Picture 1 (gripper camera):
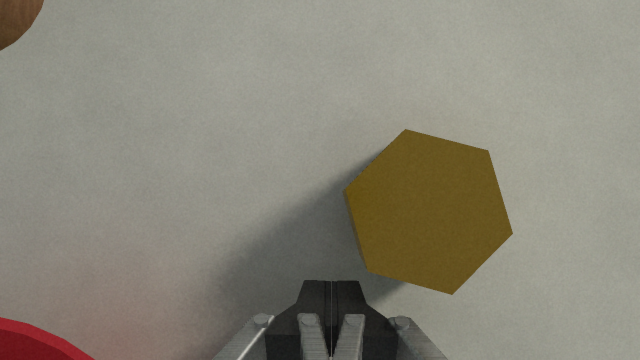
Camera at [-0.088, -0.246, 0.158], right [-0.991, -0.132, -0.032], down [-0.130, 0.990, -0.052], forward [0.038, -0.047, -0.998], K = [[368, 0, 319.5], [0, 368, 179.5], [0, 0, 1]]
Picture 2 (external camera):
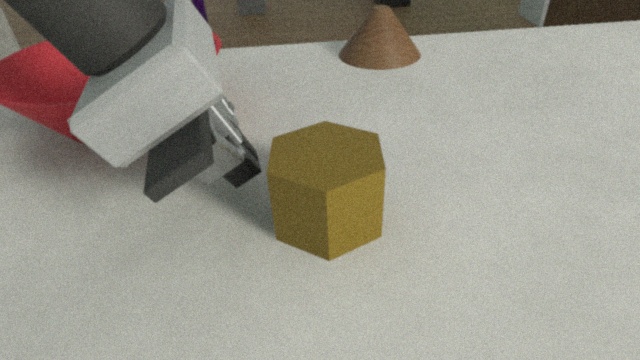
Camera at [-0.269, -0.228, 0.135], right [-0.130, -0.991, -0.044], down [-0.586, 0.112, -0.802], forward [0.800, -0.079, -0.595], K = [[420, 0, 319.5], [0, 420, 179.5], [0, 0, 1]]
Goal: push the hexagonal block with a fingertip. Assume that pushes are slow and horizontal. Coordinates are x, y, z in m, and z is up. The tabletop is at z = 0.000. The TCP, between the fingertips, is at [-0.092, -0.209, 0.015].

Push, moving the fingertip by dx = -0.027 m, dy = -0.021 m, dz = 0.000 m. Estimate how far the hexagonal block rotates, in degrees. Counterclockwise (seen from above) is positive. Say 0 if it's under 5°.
20
